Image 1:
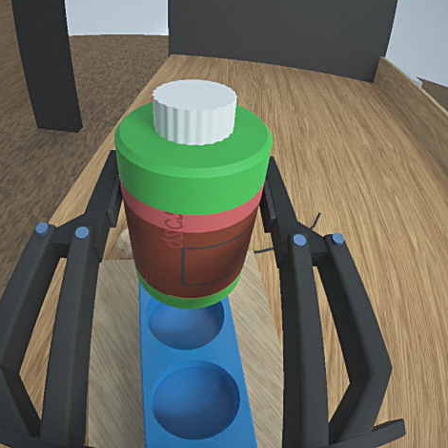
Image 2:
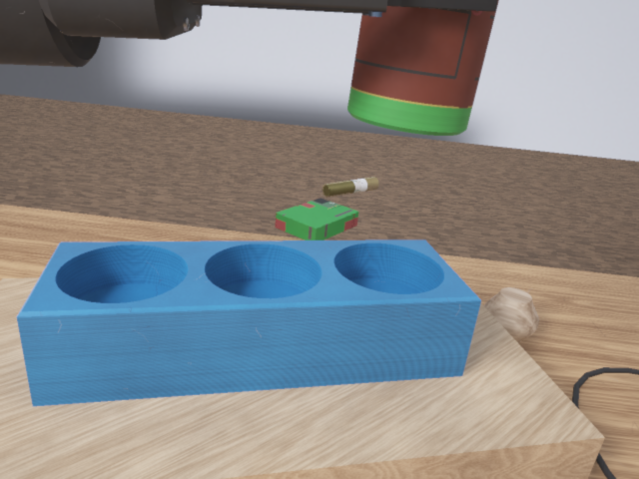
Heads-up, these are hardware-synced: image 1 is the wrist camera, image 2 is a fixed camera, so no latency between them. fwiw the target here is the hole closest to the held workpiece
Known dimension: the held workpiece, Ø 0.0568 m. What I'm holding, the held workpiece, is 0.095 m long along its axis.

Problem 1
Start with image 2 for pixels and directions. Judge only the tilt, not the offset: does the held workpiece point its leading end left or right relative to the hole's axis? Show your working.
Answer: Leading end at (405,122)
30 mm back along its center line: (418,55)
If it were straight, that would be at (415,55)
The difference has a component of 3.0 px right
At about 2.24 px/mm, that's 3.0 / 2.24 = 1.3 mm
Its rear end leans asin(1.3 / 30) = 2° that way, so its leading end points left
=> Left
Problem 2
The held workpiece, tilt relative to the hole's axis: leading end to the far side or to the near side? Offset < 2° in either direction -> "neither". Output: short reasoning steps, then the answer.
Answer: If it were straight, the held workpiece would be seen about 80° from end-on
It's seen about 81° from end-on
Its rear end leans 81 - 80 = 1° to the far side, so its leading end points to the near side
=> neither
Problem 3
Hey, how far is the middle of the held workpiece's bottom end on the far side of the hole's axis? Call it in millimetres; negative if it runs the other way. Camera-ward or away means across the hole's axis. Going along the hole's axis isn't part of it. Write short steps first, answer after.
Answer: Image 2: leading end at (405,122), hole at (388,266)
Image 1: leading end at (188,264), hole at (185,313)
Let g be the gap along the axis, d the offset away from image 2's camera, and s the offset to the right in image 2
s ≈ -3.0 mm
In image 2 it looks 68.8 mm out along the axis: 0.9 g + 0.44 d = 68.8
In image 1 it looks 0.2 mm across the axis (right is positive): -0.97 d + 0.23 s = 0.2
Solving: g = 76.9 mm, d = -0.9 mm
=> -0.9
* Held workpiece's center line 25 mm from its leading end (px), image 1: (190,233)
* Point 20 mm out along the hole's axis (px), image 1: (186,302)
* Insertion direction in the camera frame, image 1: [-0.01, 0.79, 0.61]
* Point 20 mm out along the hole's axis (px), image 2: (394,232)
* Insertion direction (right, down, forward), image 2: [-0.09, 0.91, 0.41]
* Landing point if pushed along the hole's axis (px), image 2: (383,266)
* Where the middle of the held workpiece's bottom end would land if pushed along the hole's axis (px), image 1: (185,317)
